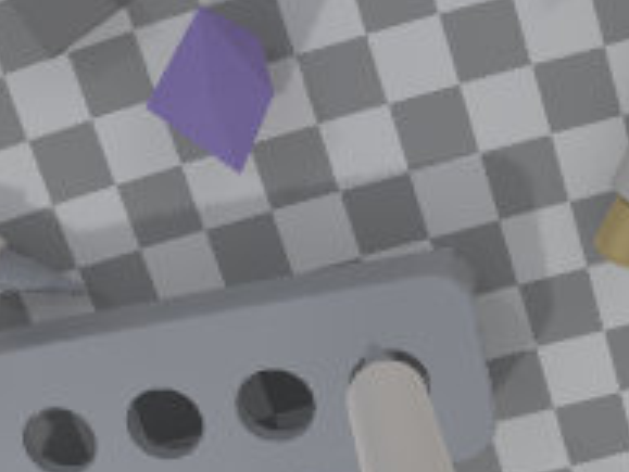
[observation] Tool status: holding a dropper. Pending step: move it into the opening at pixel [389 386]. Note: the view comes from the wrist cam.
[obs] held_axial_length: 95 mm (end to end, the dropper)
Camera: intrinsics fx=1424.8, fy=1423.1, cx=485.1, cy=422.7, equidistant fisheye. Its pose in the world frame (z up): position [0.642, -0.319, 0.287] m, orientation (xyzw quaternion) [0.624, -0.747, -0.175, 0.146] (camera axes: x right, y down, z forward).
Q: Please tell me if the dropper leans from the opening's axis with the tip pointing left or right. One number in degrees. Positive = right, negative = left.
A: -10
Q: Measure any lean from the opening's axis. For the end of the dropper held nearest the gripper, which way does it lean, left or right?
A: right
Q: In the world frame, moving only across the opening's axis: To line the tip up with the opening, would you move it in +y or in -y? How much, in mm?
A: 4 mm +y
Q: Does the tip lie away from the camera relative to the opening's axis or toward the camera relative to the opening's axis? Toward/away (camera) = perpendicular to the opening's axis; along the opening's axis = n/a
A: toward
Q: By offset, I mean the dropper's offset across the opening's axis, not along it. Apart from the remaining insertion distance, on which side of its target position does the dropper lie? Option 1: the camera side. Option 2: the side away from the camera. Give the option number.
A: 1
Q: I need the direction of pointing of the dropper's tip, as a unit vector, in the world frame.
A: [0.03, 0.17, -0.98]
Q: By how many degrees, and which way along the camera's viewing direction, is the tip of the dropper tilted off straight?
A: 2° away from the camera
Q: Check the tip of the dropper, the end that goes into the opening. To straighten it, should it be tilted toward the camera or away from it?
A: Toward the camera
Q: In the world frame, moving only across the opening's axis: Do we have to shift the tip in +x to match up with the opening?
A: no
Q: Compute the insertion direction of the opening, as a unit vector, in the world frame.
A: [0.00, 0.00, -1.00]
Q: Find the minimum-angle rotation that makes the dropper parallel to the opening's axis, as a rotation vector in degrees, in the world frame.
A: [-10, 2, 0]
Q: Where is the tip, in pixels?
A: (373, 347)
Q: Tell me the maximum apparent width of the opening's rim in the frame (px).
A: 82
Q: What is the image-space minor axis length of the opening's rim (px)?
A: 74
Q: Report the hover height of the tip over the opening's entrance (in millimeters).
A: 33
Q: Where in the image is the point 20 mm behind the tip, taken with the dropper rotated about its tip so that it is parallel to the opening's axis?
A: (364, 395)
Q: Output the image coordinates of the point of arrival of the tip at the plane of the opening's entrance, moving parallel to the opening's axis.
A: (384, 283)
